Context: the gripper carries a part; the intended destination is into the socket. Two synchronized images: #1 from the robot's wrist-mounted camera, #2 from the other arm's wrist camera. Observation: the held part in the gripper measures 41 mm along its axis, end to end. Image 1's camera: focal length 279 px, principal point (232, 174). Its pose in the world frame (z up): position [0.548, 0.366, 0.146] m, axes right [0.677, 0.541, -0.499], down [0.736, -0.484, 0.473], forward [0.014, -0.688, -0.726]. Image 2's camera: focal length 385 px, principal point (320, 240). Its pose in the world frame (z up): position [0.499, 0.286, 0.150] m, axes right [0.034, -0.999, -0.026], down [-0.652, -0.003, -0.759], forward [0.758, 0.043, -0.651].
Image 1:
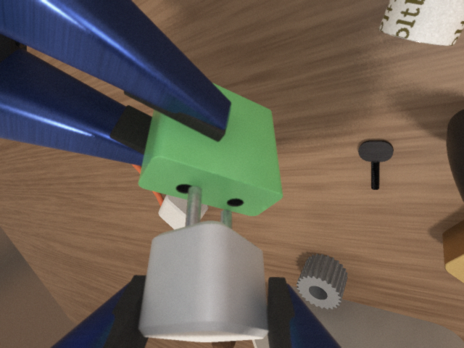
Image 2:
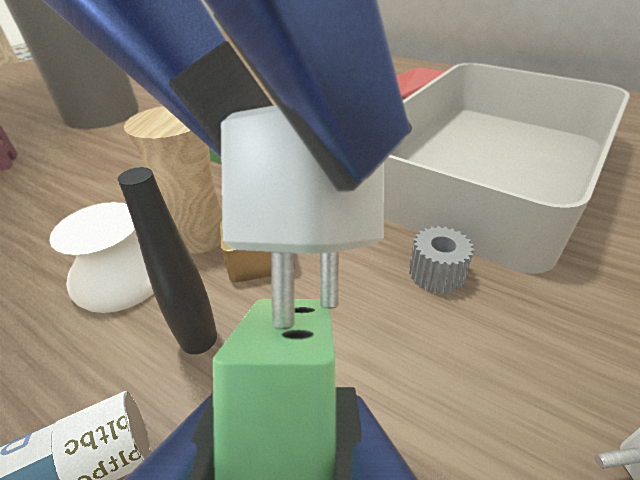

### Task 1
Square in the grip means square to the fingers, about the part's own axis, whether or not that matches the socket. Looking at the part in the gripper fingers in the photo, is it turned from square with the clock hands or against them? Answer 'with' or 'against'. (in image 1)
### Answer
against
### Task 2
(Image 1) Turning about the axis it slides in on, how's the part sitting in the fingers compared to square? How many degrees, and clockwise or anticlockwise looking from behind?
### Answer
30 degrees anticlockwise
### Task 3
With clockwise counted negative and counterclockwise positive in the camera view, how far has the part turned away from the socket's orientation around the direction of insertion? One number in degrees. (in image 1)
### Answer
-29°
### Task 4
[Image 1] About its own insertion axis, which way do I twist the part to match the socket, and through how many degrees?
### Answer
Counterclockwise, through 29 degrees.
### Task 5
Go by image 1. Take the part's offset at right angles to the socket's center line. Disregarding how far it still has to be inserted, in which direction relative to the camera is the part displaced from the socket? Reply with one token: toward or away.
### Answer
away
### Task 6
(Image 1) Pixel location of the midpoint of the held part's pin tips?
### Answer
(211, 200)
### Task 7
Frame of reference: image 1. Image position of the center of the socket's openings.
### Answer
(211, 196)
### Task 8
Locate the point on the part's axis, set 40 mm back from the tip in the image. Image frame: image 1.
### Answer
(207, 334)
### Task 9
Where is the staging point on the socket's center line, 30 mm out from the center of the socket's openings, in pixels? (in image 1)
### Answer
(208, 289)
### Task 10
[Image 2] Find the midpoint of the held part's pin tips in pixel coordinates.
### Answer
(308, 316)
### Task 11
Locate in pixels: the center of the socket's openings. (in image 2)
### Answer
(300, 320)
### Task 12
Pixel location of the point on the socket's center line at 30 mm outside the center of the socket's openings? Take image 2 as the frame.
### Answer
(299, 178)
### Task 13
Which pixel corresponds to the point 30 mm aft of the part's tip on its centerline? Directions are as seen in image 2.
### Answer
(308, 175)
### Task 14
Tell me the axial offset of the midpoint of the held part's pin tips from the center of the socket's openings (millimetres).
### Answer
0.7 mm
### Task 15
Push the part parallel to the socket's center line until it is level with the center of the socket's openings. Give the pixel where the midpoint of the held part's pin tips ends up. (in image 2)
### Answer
(308, 319)
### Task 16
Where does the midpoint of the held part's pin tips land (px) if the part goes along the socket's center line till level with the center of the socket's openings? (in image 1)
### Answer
(211, 199)
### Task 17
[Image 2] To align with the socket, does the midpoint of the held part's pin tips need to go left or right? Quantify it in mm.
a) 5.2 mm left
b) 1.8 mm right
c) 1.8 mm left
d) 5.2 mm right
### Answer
c
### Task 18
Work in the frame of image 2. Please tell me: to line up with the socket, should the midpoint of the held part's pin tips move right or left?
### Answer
left
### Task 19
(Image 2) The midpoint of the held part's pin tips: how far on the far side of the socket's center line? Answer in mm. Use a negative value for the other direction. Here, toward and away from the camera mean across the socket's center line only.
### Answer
1.0
